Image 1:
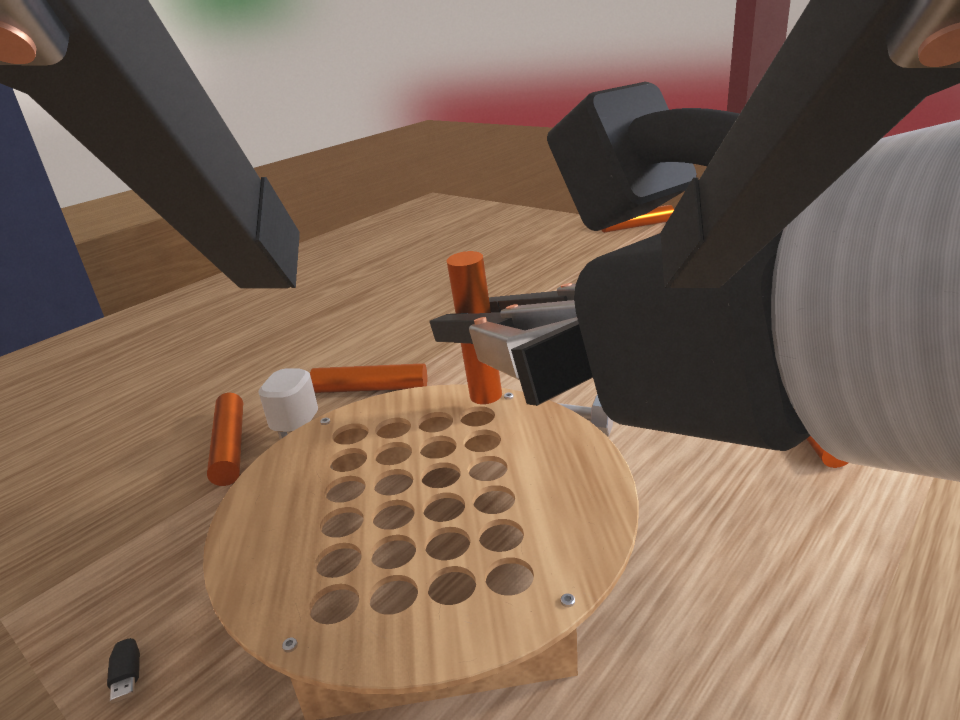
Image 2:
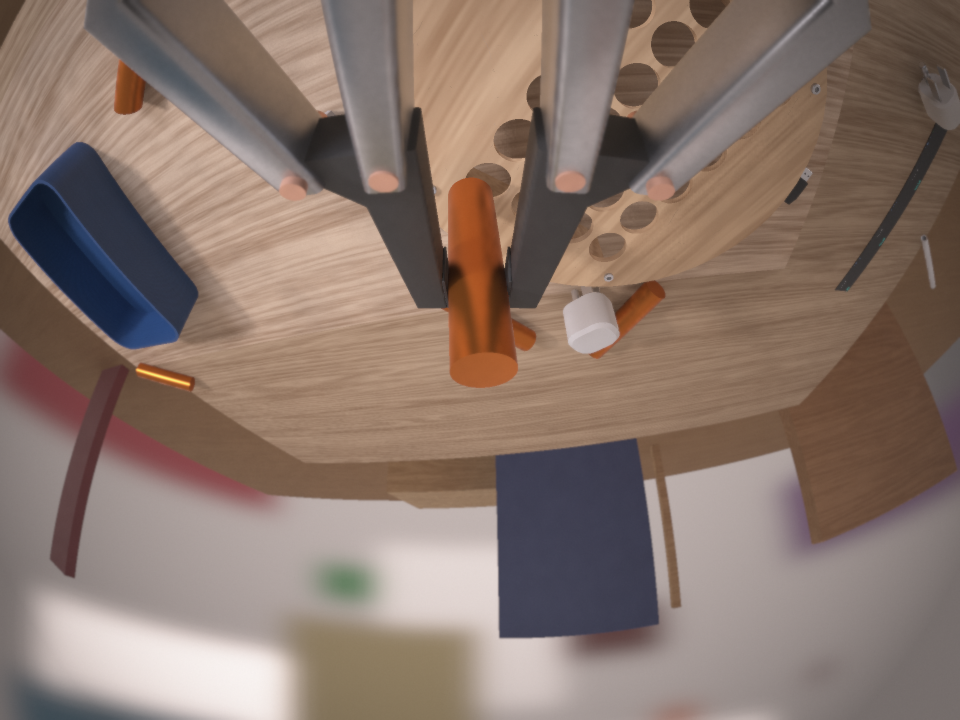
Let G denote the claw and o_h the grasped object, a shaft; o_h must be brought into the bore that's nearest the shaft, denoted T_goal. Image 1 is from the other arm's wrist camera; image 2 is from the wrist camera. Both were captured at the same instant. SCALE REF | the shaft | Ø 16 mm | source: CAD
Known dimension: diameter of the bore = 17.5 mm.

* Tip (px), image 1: x=486, y=394
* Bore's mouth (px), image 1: x=477, y=416
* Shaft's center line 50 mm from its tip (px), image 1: x=471, y=303
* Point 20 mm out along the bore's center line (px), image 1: x=473, y=381
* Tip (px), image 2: x=470, y=196
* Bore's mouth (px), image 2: x=488, y=182
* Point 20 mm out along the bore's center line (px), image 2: x=489, y=212
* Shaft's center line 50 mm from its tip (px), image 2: x=478, y=300
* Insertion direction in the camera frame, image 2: [-0.01, -0.83, 0.56]
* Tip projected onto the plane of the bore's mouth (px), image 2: x=470, y=183
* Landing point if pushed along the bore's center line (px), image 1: x=487, y=410
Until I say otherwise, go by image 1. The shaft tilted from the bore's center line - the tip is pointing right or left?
Right
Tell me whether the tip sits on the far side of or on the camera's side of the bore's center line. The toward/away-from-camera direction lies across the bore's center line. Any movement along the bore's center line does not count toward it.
Far side
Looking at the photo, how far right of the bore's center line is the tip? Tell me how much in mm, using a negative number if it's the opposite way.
5
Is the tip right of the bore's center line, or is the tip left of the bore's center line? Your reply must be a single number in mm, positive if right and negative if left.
5
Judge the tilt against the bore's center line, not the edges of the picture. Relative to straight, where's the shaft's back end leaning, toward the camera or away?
It's leaning toward the camera.
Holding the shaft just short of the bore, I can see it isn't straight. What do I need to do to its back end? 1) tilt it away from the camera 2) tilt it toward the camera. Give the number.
1
